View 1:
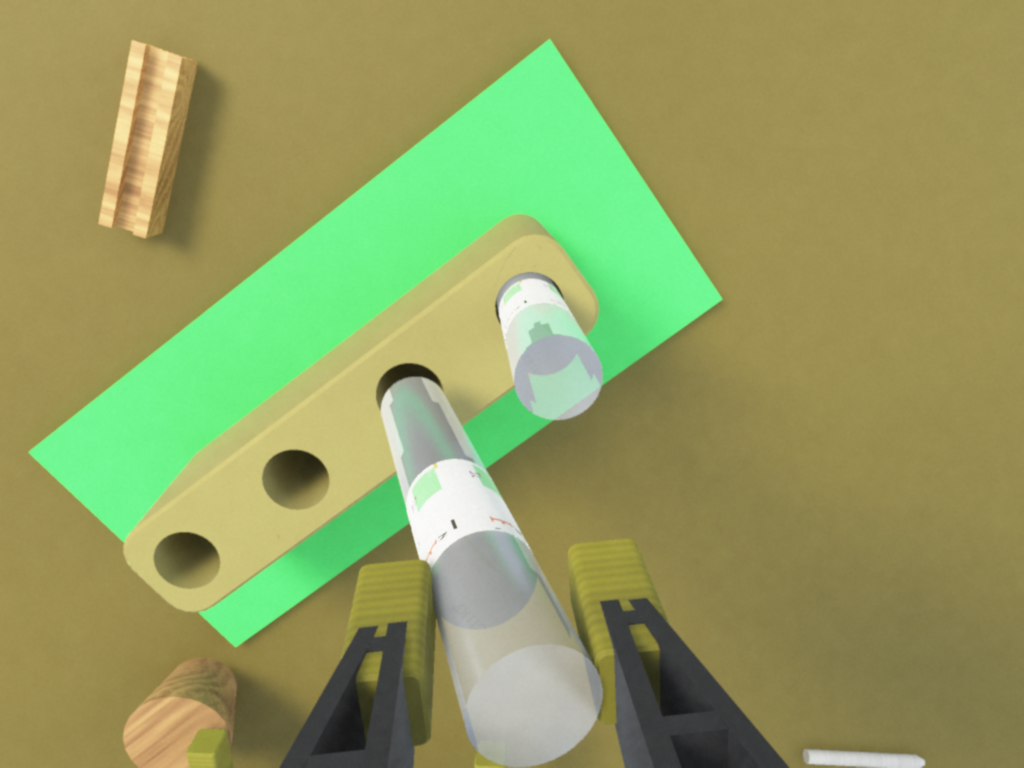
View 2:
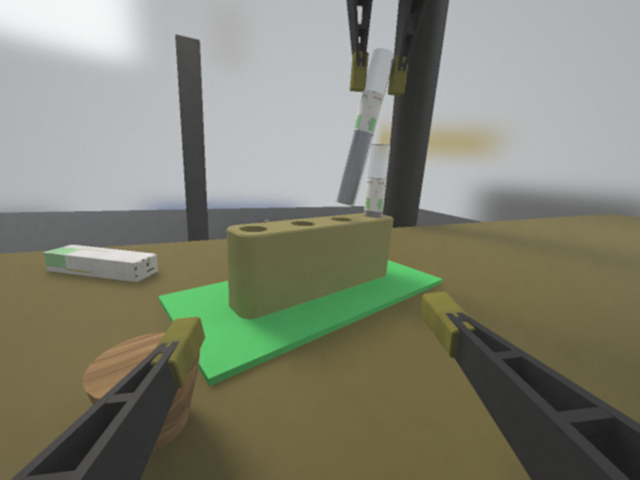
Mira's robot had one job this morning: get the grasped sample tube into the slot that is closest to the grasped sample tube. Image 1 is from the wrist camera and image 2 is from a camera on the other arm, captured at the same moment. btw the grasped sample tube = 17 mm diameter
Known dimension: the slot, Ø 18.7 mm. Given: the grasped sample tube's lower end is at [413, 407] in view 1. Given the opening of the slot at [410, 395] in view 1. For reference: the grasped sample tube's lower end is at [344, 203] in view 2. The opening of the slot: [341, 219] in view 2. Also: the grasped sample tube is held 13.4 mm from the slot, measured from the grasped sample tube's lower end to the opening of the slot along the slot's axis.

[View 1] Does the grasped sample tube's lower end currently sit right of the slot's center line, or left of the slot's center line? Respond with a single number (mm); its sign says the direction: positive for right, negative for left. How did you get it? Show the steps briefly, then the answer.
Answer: Tip at [413, 407], slot at [410, 395]
Gap along the axis ≈ 13.4 mm
Pushed straight in, it lands at [416, 391]
Its miss has a component of 5.7 px right
Scale that way ≈ 3.65 px/mm
Offset = 5.7 / 3.65 = 1.6 mm
Answer: 1.6
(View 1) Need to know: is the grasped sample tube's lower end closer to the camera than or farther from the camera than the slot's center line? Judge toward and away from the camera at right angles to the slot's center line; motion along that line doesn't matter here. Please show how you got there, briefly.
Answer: View 1: tip at [413, 407], slot at [410, 395]
View 2: tip at [344, 203], slot at [341, 219]
Let g be the gap along the axis, d the offset away from view 1's camera, and s the offset to the right in view 1
s ≈ 1.6 mm
In view 1 it looks 2.9 mm out along the axis: 0.33 g + 0.94 d - 0.01 s = 2.9
In view 2 it looks 13.4 mm out along the axis: 0.98 g - 0.18 d - 0.01 s = 13.4
Solving: g = 13.4 mm, d = -1.6 mm
Answer: closer
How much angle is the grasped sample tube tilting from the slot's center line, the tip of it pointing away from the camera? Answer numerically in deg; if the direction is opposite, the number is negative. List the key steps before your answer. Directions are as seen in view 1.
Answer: Tip at [413, 407]
50 mm back along its center line: [445, 484]
If it were straight, that would be at [399, 492]
The difference has a component of 14.0 px closer to the camera
At about 4.61 px/mm, that's 14.0 / 4.61 = 3.0 mm
Its rear end leans asin(3.0 / 50) = 3° that way, so its tip points farther from the camera
Answer: 3
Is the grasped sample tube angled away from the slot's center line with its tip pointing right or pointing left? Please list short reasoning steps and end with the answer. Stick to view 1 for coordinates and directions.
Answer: Tip at [413, 407]
50 mm back along its center line: [445, 484]
If it were straight, that would be at [399, 492]
The difference has a component of 43.6 px right
At about 5.07 px/mm, that's 43.6 / 5.07 = 8.6 mm
Its rear end leans asin(8.6 / 50) = 10° that way, so its tip points left
Answer: left
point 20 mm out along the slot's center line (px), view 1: [405, 421]
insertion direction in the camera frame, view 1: [-0.07, -0.30, 0.95]
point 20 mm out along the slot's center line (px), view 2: [343, 195]
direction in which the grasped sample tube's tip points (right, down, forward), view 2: [-0.24, 0.95, 0.22]
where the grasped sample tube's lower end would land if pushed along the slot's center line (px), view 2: [343, 219]
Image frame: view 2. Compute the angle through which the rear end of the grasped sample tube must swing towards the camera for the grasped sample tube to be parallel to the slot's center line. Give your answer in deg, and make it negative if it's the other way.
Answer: 3
